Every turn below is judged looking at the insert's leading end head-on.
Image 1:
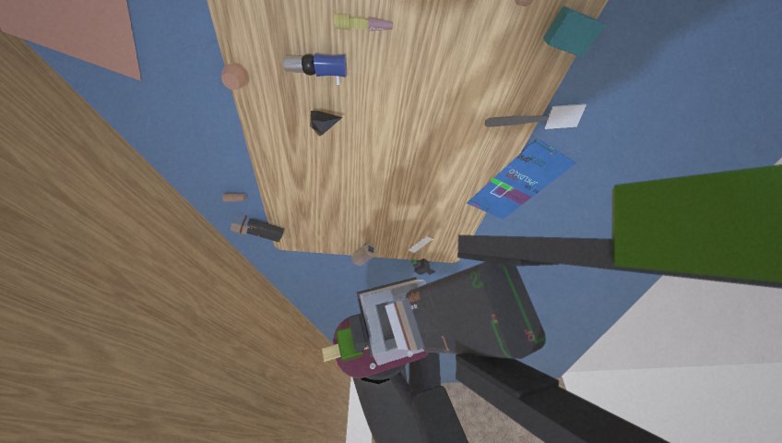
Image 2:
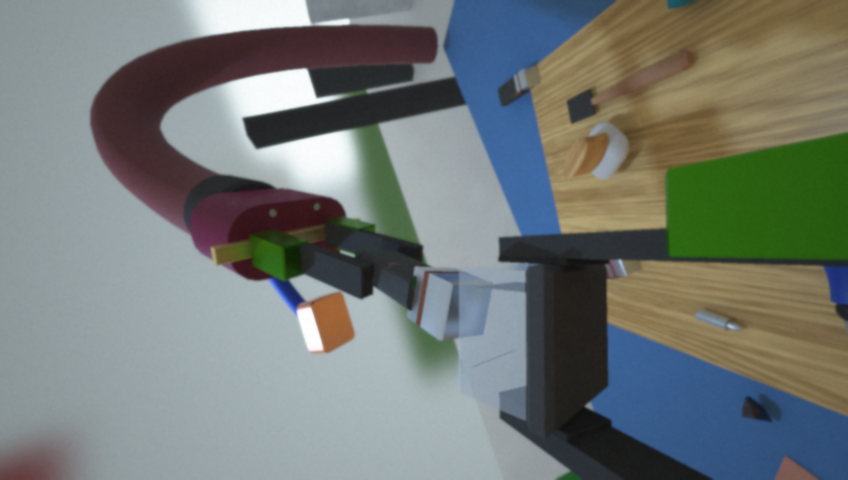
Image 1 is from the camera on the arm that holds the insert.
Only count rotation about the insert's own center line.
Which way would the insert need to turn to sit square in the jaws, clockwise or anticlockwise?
Anticlockwise
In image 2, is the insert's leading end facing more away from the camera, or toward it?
Toward
